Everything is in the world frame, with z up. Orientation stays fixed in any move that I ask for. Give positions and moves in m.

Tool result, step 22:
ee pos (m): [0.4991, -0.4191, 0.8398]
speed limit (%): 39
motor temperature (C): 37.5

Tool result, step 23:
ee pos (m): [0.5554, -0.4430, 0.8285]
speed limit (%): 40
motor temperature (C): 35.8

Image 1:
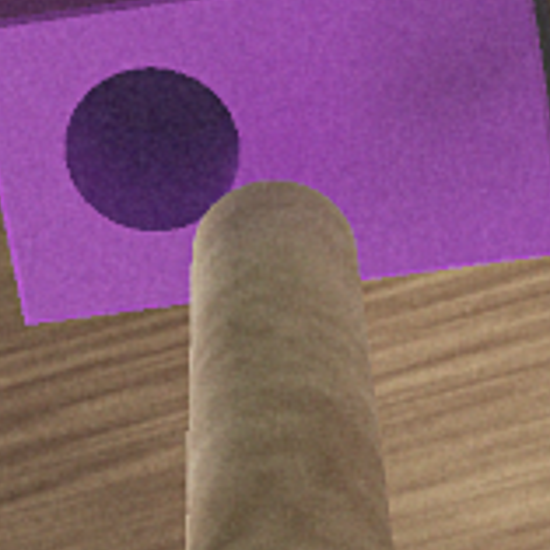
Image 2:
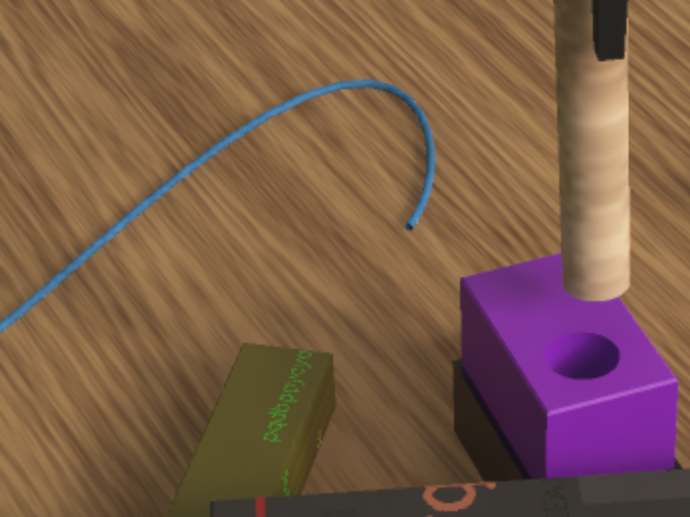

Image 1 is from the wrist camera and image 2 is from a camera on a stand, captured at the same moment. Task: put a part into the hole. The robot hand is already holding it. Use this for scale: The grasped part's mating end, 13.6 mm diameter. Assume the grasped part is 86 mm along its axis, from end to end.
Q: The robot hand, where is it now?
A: [0.5554, -0.4430, 0.8285]

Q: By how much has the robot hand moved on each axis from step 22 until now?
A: [0.0563, -0.0239, -0.0113]
